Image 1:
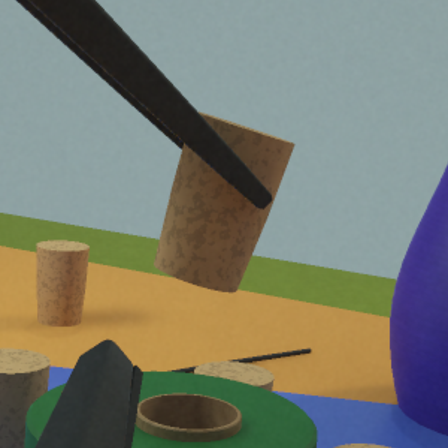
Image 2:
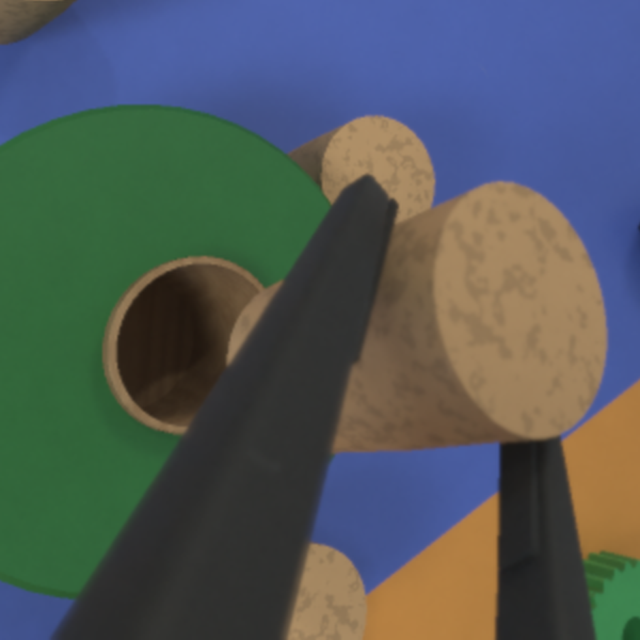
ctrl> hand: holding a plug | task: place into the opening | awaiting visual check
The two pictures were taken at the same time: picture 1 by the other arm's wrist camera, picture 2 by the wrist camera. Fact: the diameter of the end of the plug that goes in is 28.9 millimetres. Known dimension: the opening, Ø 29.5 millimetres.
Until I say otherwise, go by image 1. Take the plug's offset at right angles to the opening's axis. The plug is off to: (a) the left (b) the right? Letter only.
a

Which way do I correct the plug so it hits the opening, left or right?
right

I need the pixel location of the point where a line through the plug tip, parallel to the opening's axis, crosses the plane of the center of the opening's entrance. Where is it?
[185, 414]

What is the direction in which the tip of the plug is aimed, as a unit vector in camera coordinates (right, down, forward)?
[-0.31, 0.94, 0.12]

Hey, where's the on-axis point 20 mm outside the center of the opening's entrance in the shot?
[193, 346]

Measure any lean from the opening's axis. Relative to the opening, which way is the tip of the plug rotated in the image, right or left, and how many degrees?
Left, 14 degrees

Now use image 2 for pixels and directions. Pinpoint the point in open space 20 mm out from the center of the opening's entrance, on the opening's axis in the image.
[242, 344]

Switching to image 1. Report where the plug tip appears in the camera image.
[195, 277]

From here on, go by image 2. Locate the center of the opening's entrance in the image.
[199, 343]

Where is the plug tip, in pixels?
[302, 364]

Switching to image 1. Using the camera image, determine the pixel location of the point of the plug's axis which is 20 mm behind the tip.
[216, 211]

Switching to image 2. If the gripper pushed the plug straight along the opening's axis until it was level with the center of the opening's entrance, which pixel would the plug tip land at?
[203, 359]

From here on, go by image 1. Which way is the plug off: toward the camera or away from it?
Toward the camera, 2.9 mm.

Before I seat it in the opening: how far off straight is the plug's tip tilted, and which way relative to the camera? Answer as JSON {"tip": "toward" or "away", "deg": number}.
{"tip": "toward", "deg": 3}

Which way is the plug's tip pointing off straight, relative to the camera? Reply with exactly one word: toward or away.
toward

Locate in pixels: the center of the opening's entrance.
[188, 411]

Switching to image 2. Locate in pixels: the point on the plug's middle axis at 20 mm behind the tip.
[390, 341]

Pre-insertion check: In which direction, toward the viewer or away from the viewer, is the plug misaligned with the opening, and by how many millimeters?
Away from the viewer, 1.0 mm

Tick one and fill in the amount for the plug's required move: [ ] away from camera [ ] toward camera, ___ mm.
Toward camera, 1.0 mm
